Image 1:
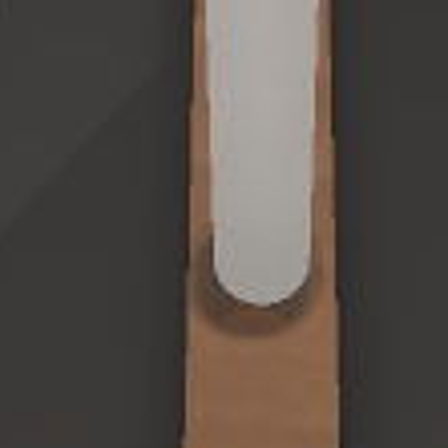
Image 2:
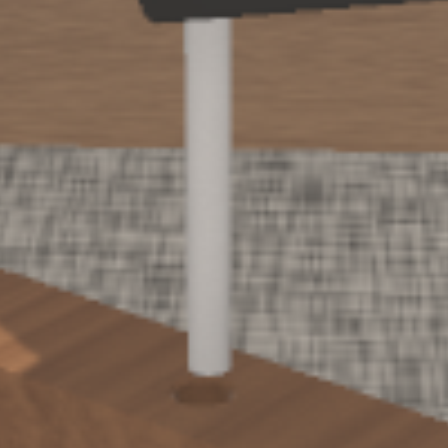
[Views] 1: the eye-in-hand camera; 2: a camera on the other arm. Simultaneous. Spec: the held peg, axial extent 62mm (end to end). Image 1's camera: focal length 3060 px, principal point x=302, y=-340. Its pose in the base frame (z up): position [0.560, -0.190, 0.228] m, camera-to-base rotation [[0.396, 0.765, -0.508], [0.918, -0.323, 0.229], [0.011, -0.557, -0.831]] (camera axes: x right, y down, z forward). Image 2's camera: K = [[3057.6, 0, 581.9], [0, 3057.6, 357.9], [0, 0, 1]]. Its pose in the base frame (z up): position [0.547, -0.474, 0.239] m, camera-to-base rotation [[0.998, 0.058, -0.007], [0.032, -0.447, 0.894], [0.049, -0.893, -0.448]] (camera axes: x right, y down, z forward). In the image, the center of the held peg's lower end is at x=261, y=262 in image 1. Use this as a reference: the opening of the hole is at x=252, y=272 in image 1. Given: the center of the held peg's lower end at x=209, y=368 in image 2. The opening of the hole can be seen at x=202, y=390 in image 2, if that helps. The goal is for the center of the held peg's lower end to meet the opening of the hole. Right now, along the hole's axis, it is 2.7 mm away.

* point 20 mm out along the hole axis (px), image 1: x=251, y=105
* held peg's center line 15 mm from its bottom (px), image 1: x=261, y=138
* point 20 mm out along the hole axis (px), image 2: x=201, y=230
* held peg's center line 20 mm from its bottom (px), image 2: x=208, y=207
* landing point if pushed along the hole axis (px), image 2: x=209, y=390
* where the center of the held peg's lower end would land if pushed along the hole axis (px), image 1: x=261, y=283
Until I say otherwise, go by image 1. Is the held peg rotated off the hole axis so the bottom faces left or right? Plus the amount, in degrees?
0°
